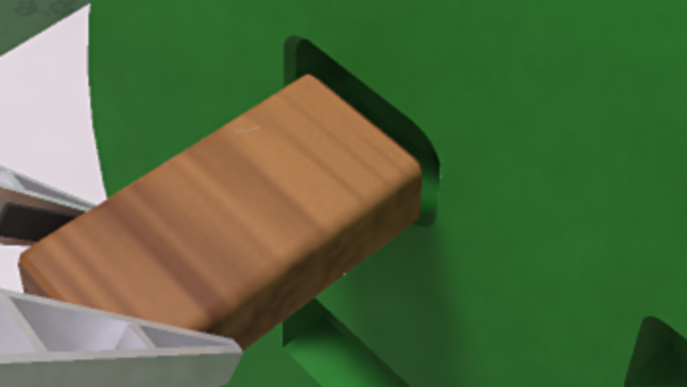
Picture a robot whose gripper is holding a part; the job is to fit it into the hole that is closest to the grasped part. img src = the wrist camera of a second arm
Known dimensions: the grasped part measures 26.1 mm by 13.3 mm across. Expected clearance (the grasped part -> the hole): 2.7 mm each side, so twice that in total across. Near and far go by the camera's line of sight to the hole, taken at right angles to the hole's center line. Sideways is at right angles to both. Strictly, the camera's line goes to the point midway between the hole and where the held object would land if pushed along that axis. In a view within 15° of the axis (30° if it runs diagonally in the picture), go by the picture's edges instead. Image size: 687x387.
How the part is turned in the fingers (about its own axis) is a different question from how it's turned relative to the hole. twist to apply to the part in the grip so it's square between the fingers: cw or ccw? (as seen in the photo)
ccw
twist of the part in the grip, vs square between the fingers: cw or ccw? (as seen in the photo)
cw
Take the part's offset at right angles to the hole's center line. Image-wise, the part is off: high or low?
Low
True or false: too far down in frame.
True
